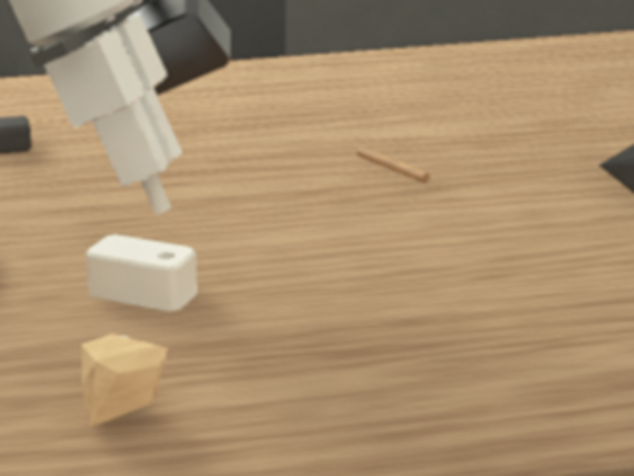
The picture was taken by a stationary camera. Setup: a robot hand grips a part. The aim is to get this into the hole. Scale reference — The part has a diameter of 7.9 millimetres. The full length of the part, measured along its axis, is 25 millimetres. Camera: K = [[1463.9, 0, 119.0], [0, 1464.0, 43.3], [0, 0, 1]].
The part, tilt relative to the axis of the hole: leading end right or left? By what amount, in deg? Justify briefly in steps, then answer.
Leading end at x=162, y=210
10 mm back along its center line: x=153, y=189
If it were straight, that would be at x=161, y=188
The difference has a component of 8.0 px left
At about 2.27 px/mm, that's 8.0 / 2.27 = 3.5 mm
Its upper end leans asin(3.5 / 10) = 20° that way, so its leading end points right
So: 20 degrees right

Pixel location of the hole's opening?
x=165, y=255

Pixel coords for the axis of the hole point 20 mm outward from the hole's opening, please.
x=164, y=214

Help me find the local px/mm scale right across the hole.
2.2

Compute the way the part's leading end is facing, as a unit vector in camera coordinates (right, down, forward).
[0.39, 0.91, 0.13]

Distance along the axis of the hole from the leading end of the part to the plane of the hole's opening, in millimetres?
24.0 mm

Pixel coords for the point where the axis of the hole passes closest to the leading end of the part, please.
x=164, y=205

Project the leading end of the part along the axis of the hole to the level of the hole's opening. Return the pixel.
x=164, y=260

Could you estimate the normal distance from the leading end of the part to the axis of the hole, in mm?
5.5
